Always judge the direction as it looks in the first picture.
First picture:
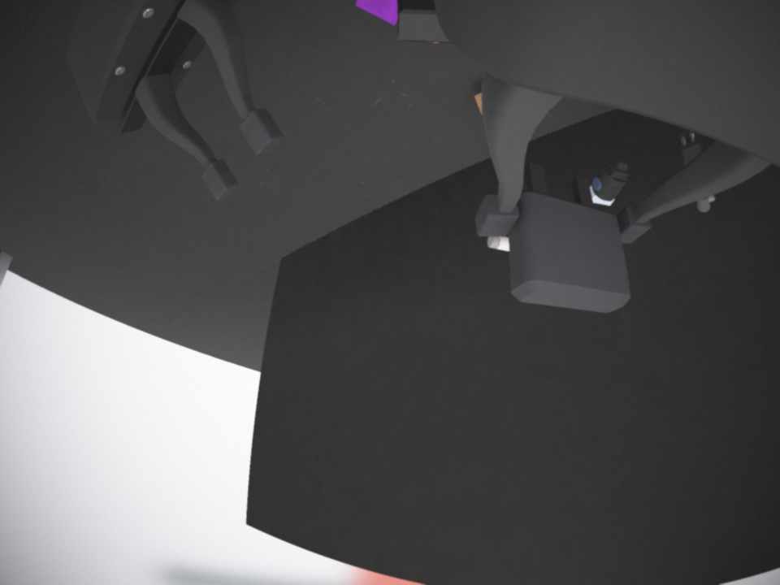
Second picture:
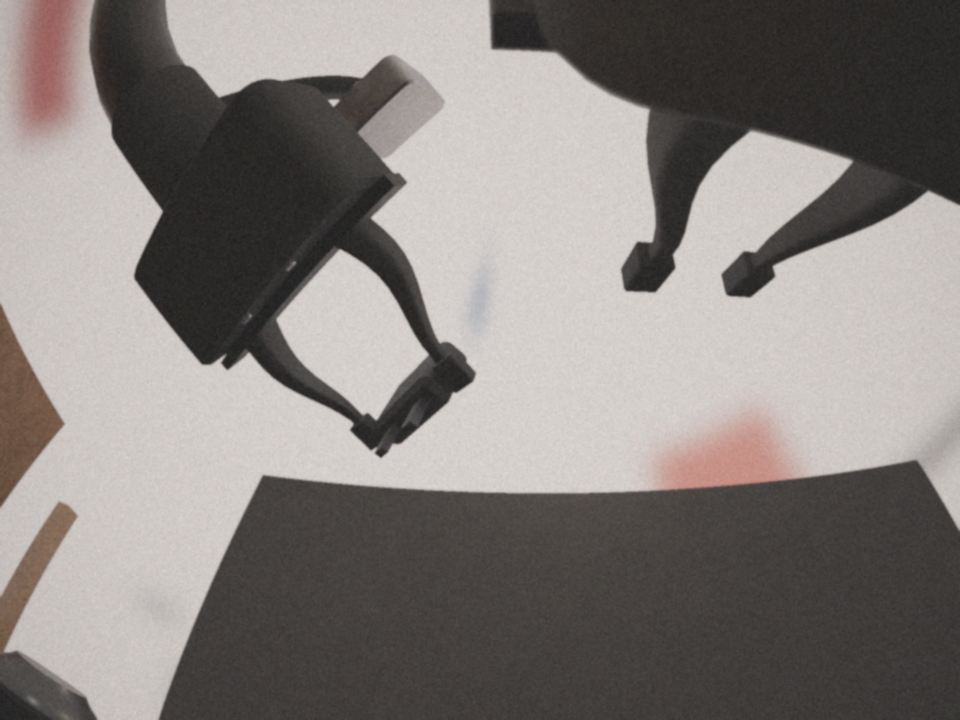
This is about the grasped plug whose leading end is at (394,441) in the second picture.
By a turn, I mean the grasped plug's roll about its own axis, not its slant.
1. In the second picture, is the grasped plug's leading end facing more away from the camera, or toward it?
Toward
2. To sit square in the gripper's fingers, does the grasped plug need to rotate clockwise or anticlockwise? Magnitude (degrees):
Anticlockwise, 7.9°
